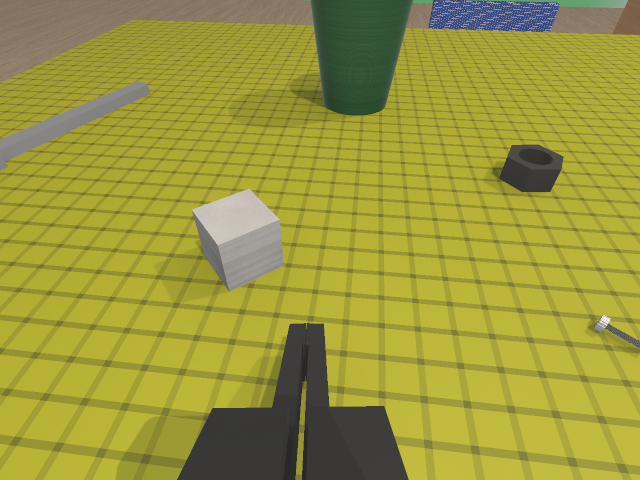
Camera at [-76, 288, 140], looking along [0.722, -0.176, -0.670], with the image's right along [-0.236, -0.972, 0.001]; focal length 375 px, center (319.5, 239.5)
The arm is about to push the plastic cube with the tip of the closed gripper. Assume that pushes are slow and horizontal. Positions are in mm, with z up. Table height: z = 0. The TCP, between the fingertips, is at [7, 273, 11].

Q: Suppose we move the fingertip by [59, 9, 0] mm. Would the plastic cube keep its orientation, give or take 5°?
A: No

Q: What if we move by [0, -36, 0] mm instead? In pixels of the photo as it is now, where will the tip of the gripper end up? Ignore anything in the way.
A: [392, 321]
